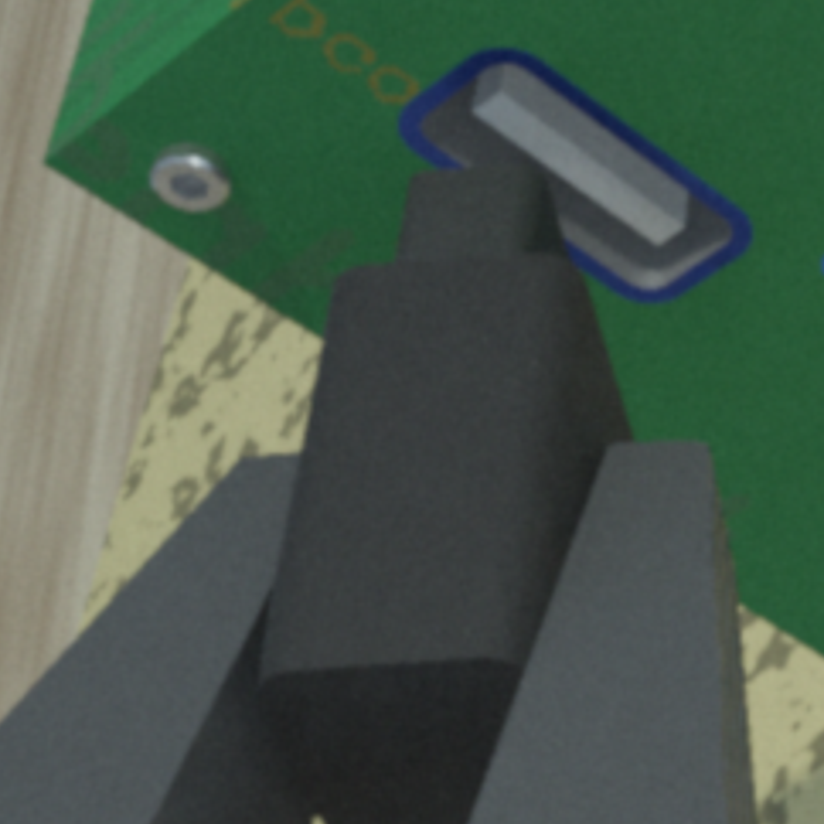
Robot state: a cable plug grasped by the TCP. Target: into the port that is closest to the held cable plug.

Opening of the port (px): [579, 180]
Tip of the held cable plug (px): [510, 276]
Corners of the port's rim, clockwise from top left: [409, 127], [505, 55], [743, 232], [648, 295]
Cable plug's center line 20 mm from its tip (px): [468, 566]
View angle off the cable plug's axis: 46 degrees
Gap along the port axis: 5 mm
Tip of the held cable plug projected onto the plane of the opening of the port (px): [520, 207]
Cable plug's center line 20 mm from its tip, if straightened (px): [468, 566]
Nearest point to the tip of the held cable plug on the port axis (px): [571, 250]
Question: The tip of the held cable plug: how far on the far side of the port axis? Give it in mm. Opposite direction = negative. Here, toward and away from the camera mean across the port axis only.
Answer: +3
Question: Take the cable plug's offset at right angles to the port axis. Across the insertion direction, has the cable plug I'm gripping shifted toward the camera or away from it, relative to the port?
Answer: It has shifted away from the camera.
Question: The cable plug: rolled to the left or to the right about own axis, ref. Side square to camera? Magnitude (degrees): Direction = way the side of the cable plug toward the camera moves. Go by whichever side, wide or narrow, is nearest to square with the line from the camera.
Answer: Left, 19 degrees
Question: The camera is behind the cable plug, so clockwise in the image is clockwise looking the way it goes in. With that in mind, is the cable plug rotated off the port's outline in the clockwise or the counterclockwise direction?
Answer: It's rotated off in the clockwise direction.
